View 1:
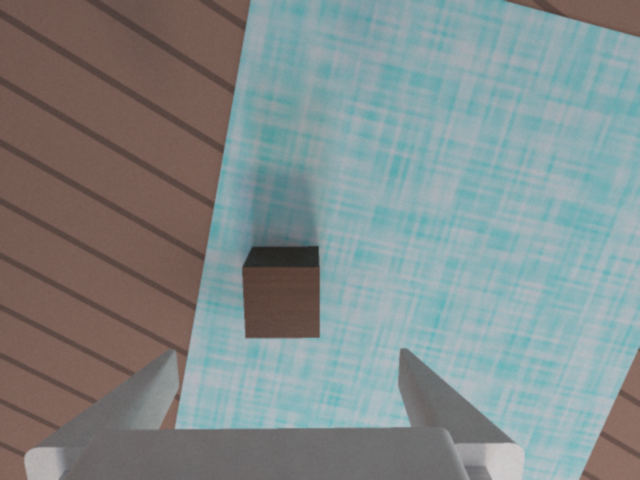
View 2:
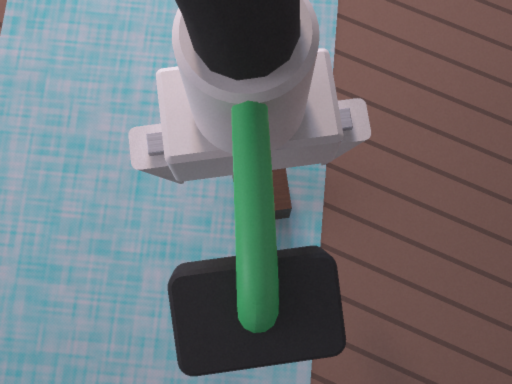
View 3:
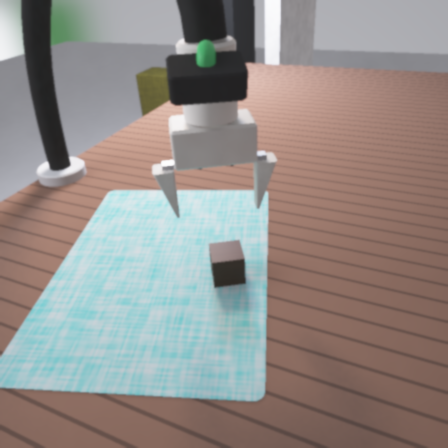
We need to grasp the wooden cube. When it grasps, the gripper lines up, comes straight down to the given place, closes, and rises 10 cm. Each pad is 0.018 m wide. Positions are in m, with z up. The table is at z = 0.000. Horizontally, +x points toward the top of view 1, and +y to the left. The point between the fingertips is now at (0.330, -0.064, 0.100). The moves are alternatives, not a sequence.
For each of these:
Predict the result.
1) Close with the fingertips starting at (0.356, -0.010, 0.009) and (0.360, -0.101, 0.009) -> It's held firmly, and lifts cleanly.
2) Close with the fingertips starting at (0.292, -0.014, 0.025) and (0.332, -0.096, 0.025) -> It slips out as the fingers close.
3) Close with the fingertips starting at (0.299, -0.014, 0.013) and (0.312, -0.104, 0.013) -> It slips out as the fingers close.
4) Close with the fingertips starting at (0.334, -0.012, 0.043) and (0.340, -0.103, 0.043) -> The fingers miss it, and close on air.
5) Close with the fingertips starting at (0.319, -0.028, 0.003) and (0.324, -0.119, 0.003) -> It's held firmly, and lifts cleanly.
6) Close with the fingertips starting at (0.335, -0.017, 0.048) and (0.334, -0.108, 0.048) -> The fingers miss it, and close on air.
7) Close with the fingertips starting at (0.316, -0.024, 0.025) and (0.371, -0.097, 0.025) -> It's held firmly, and lifts cleanly.
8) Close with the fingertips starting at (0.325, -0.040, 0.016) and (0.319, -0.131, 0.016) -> A finger hits the wooden cube on the way in.
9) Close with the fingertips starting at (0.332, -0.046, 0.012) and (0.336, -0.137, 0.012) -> A finger hits the wooden cube on the way in.
